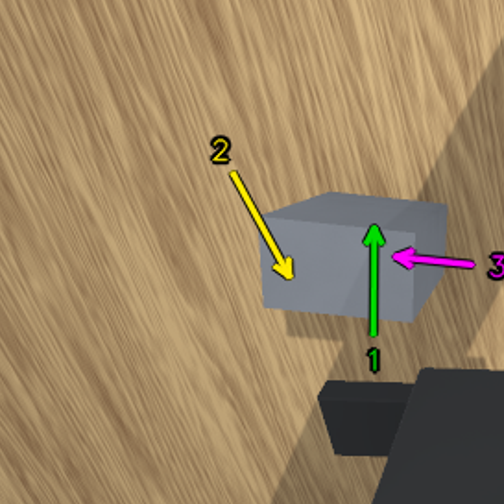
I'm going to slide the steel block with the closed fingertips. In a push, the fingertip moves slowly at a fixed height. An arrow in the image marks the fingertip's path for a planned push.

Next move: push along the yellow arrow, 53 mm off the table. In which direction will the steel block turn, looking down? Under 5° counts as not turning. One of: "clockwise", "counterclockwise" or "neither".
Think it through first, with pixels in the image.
The push goes from (233, 173) to (289, 276).
In the image, it goes mostly down.
The center of mass is at (366, 249). Projected to the push's height, it's at (352, 260).
The push's line passes left of the center of mass.
Pushing down, left of the center of mass, turns it counterclockwise.
Answer: counterclockwise
